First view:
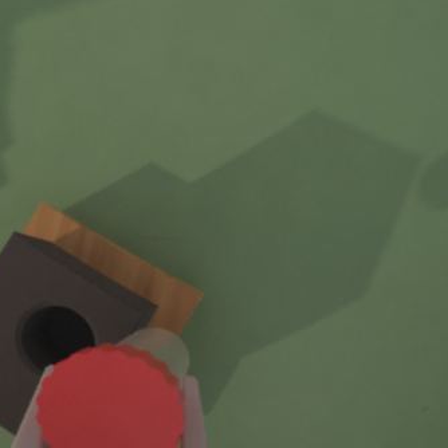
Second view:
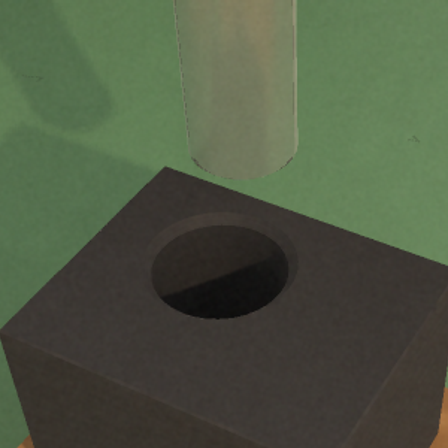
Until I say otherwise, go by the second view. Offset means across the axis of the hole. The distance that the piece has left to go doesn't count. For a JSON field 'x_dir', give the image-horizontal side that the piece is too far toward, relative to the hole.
right

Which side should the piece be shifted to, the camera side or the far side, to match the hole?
The camera side, 30.5 mm.
